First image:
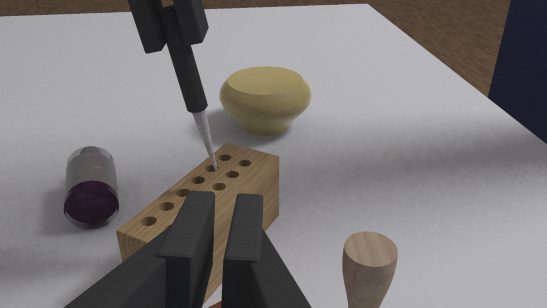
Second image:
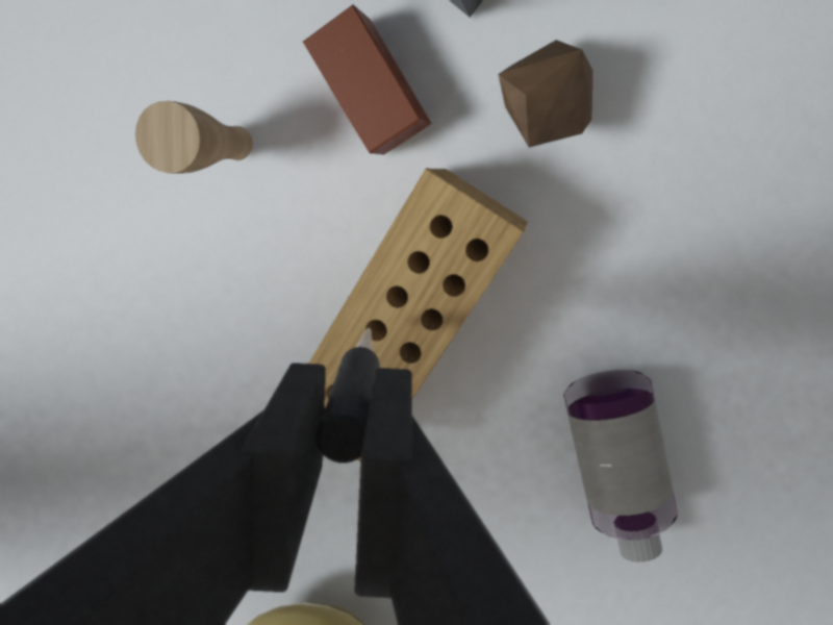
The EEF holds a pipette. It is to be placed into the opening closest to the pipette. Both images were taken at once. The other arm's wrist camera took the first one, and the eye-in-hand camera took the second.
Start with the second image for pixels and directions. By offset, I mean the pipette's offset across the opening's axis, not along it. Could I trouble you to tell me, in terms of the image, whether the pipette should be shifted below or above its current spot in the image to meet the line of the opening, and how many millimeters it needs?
Below, 3 mm
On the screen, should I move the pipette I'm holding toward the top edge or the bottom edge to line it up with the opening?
bottom
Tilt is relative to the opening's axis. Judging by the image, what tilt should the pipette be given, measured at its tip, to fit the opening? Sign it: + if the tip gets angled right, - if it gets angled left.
11°
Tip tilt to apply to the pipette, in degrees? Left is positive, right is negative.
-11°
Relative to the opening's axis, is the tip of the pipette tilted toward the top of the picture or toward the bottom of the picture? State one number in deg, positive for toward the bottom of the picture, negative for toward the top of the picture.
-1
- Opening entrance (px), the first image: (218, 186)
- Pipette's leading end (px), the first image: (216, 169)
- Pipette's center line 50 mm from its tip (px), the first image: (188, 77)
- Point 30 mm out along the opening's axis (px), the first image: (215, 135)
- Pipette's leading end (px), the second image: (368, 330)
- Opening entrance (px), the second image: (376, 330)
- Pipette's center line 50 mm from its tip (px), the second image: (355, 384)
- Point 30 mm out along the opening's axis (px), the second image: (350, 354)
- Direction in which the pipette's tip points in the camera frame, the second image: [-0.01, -0.23, 0.97]
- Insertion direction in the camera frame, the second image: [0.18, -0.20, 0.96]
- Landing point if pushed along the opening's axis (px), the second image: (378, 321)
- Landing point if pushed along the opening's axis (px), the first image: (217, 189)
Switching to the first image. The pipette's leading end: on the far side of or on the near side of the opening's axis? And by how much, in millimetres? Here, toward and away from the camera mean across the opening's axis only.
Near side, 3 mm
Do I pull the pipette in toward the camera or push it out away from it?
Push it out away from the camera, 3 mm.
